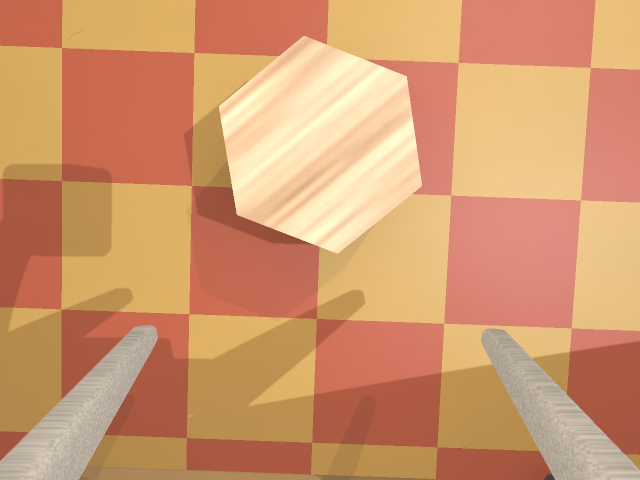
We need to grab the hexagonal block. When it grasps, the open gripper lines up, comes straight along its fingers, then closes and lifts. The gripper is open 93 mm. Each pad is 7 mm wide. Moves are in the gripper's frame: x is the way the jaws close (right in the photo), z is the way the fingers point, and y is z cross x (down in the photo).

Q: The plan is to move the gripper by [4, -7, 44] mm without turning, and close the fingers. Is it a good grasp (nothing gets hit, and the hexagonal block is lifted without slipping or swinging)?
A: No

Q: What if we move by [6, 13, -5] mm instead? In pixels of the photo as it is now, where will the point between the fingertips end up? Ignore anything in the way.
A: [338, 383]
